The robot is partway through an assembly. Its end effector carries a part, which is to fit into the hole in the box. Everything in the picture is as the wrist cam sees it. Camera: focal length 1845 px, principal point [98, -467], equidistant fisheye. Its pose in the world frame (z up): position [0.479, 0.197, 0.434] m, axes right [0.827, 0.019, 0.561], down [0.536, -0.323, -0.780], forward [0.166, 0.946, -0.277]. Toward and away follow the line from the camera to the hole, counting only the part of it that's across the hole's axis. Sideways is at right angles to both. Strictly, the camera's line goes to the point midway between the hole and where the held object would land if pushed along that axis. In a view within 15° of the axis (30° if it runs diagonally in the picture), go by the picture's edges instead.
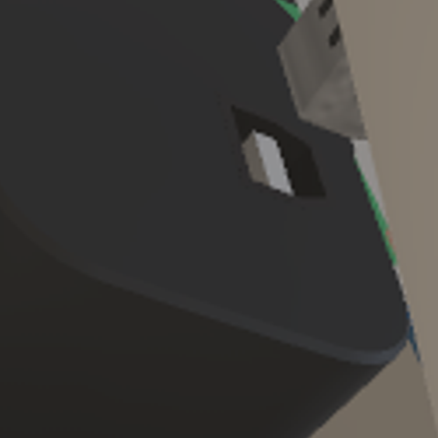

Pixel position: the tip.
[331, 102]
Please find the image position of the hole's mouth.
[279, 156]
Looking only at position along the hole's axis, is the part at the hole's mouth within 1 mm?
No
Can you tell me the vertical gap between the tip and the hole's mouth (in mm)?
13.5 mm
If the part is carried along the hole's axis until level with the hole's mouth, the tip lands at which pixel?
[212, 230]
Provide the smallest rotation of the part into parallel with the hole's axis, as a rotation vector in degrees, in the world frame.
[4, 5, 0]
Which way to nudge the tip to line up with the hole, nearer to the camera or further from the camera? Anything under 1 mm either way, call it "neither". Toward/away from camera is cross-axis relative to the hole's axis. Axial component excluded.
Further
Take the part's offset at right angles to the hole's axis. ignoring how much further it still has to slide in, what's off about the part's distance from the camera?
it's too close
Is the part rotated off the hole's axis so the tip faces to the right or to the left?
Right
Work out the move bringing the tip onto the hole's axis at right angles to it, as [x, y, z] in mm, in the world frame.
[6.9, 13.3, 0.0]
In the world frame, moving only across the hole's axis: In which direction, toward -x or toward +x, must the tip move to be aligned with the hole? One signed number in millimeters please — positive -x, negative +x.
-6.9
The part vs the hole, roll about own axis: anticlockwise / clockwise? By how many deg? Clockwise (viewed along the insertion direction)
Clockwise, 6°
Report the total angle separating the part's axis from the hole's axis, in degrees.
6°
